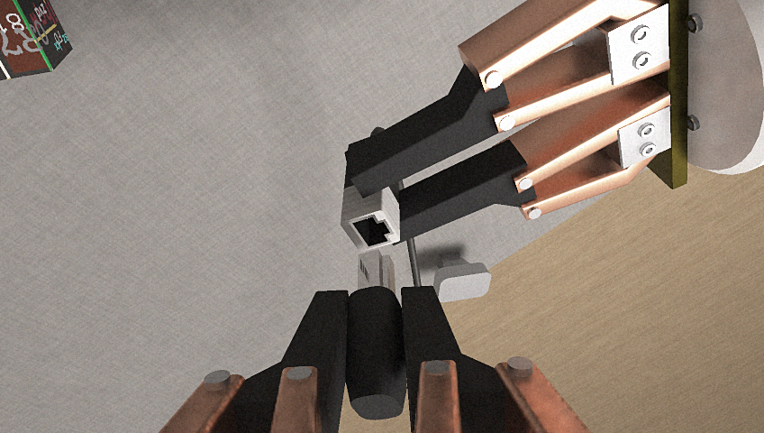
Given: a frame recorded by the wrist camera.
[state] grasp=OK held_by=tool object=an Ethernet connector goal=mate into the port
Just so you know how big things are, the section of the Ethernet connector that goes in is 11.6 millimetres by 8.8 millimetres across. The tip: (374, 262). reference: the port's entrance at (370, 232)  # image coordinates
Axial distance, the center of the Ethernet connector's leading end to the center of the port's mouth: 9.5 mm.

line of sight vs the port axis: 47 deg
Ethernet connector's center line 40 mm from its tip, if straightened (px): (371, 387)
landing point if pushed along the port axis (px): (375, 240)
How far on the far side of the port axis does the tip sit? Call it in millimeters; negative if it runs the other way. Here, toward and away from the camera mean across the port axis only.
4
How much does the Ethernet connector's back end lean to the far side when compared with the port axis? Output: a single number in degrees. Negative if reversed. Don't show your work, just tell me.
-1
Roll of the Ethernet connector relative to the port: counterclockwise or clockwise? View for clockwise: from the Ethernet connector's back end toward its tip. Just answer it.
clockwise
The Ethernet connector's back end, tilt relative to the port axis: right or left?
right
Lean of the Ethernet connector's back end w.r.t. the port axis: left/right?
right
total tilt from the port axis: 2 deg
